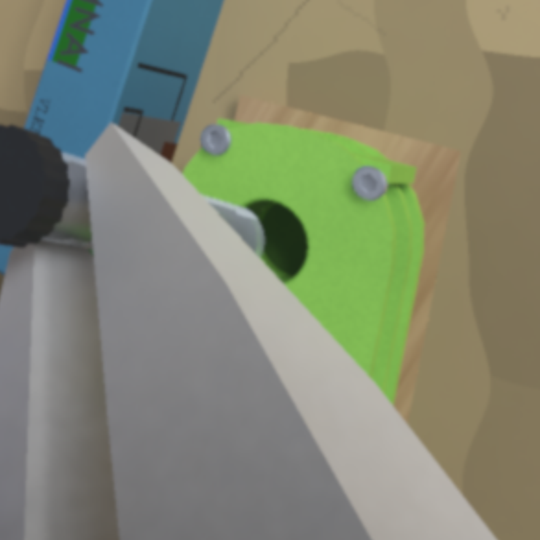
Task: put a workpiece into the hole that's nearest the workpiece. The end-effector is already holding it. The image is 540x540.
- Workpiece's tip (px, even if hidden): [235, 240]
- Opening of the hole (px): [265, 242]
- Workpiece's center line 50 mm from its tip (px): [66, 199]
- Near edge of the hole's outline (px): [305, 235]
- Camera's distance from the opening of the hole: 17.9 cm
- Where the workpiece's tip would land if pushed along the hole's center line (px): [247, 238]
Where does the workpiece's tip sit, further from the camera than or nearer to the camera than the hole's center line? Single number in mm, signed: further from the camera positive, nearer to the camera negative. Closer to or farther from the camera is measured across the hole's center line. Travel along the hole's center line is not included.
+3
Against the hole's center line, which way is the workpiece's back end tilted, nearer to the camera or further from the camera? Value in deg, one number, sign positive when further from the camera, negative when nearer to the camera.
+5
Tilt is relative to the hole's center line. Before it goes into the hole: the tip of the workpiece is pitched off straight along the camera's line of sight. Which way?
Toward the lens
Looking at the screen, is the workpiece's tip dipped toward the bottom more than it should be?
Yes
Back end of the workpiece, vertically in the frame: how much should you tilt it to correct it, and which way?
9°, down
